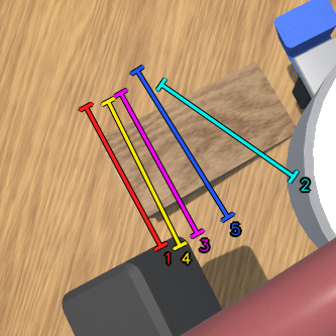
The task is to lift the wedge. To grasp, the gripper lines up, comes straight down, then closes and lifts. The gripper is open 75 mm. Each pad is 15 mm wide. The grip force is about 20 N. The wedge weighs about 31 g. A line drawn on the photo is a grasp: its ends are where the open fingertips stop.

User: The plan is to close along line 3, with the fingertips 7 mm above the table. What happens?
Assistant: It's held firmly, and lifts cleanly.
